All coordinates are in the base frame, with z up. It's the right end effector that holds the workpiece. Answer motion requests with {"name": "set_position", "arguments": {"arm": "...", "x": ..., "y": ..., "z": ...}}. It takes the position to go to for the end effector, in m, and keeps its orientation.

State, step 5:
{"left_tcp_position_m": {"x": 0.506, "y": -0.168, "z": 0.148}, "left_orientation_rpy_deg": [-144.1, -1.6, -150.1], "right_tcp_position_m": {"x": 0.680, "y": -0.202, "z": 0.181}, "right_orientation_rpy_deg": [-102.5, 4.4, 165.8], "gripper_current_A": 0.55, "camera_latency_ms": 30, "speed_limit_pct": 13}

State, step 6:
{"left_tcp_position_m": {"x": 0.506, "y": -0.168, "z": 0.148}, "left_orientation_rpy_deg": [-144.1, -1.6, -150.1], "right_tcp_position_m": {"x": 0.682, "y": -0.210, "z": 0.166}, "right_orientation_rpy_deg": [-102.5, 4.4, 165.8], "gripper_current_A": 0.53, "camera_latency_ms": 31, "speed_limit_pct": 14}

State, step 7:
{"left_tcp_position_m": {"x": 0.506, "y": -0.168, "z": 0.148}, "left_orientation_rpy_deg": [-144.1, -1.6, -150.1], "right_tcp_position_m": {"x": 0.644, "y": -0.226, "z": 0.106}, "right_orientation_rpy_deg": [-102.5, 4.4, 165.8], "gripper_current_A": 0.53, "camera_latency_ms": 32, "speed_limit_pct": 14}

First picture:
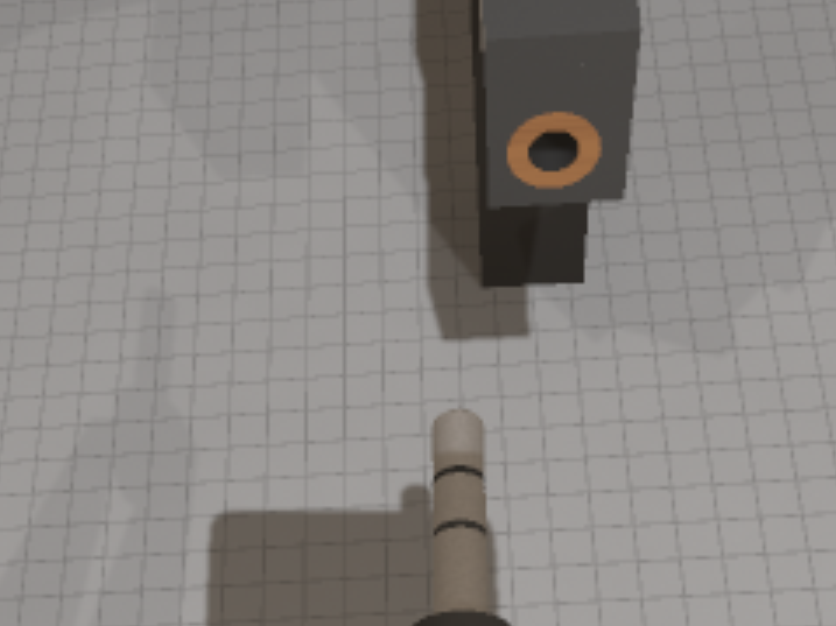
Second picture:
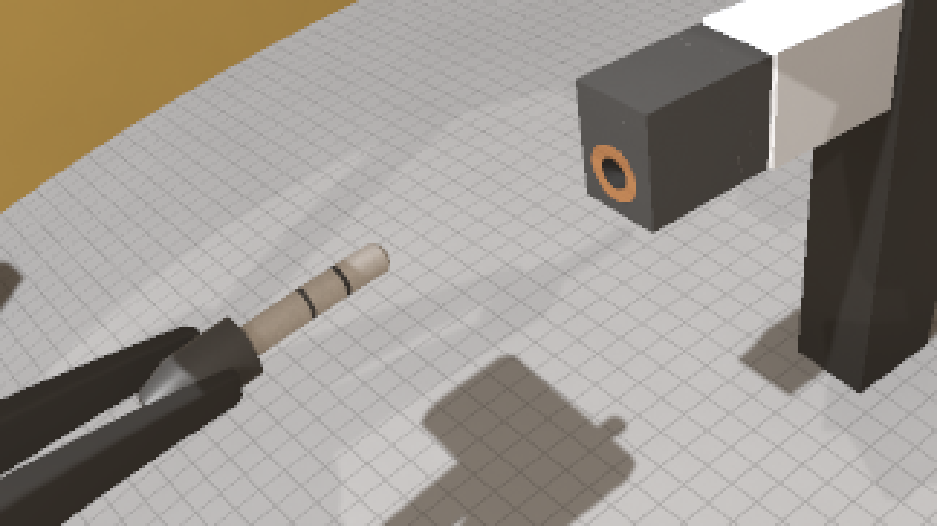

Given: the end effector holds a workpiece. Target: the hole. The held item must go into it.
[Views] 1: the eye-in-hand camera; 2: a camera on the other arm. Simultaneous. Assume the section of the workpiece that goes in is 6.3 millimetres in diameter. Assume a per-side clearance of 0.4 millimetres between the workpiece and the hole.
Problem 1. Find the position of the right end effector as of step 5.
{"x": 0.680, "y": -0.202, "z": 0.181}
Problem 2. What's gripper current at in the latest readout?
0.53 A
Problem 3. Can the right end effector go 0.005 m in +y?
{"name": "set_position", "arguments": {"arm": "right", "x": 0.644, "y": -0.221, "z": 0.106}}
